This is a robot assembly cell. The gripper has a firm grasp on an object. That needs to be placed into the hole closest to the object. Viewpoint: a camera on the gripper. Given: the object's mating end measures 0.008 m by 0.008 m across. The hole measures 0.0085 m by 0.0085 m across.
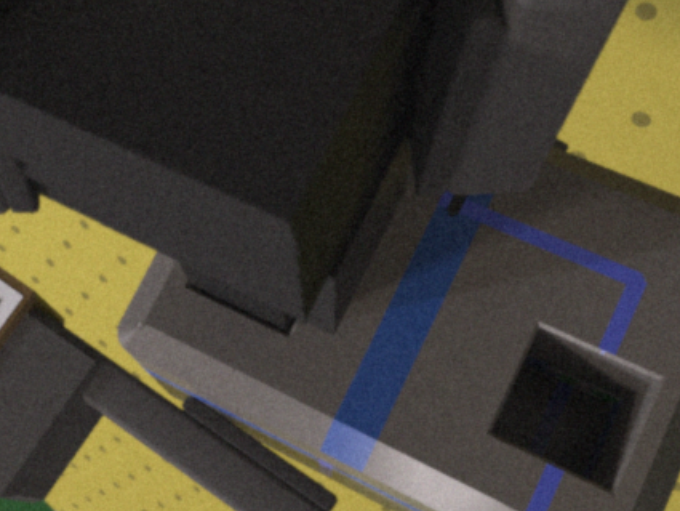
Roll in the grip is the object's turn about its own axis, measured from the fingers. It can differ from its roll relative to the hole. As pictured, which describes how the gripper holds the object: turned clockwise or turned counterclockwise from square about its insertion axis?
It's held turned clockwise from square.
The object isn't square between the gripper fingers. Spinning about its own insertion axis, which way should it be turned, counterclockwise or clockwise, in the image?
counterclockwise
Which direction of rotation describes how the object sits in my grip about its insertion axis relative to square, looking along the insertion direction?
Clockwise
